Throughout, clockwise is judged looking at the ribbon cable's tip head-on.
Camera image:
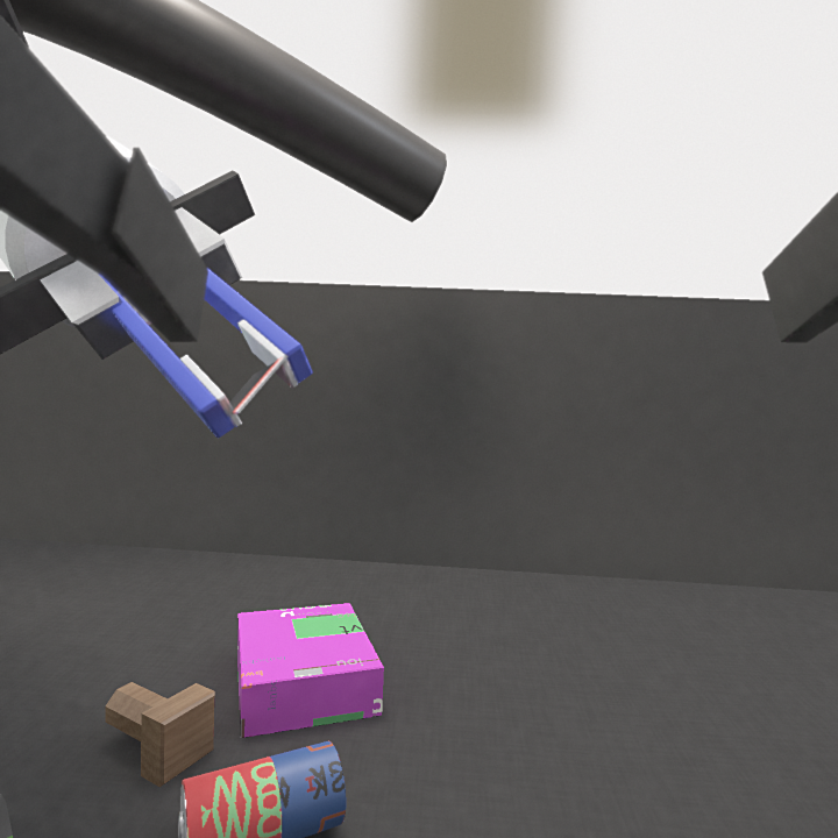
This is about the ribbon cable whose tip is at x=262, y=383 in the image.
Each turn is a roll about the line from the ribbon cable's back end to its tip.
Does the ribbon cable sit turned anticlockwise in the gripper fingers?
Yes
